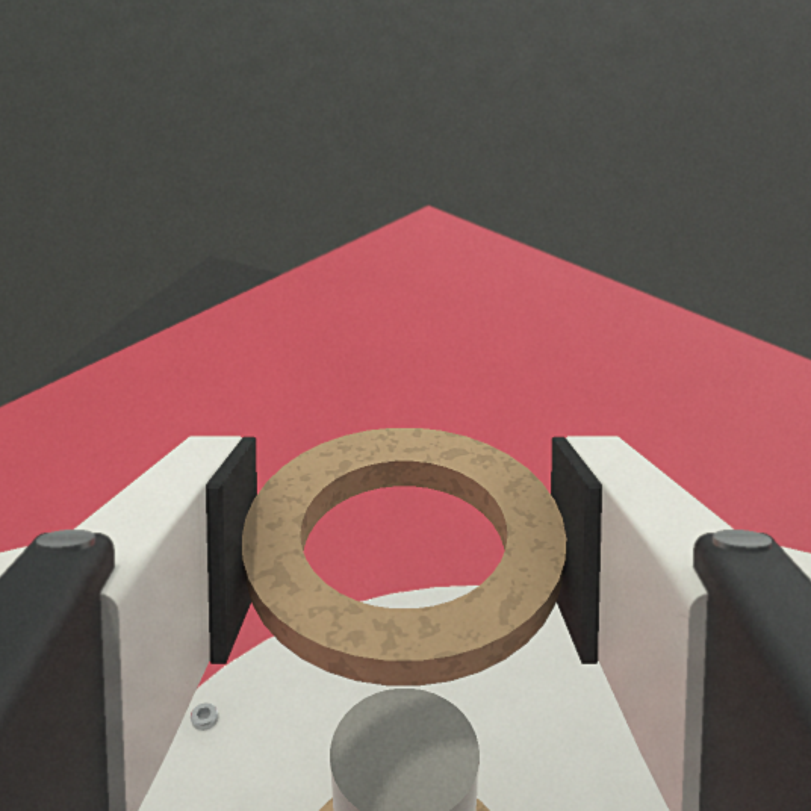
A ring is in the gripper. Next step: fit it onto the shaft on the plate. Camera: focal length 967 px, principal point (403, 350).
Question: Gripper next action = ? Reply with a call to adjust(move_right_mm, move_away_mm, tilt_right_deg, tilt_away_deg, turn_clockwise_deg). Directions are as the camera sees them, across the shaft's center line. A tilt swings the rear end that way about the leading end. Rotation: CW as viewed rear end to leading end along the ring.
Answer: adjust(0.1, -0.1, 0, 0, 0)

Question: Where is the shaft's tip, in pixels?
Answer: (404, 751)

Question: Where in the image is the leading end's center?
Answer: (404, 554)

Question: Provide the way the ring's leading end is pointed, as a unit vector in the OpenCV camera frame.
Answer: [0.00, 0.83, 0.56]

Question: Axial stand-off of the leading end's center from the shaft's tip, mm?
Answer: 42.7 mm

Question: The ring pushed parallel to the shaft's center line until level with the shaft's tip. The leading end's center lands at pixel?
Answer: (404, 751)
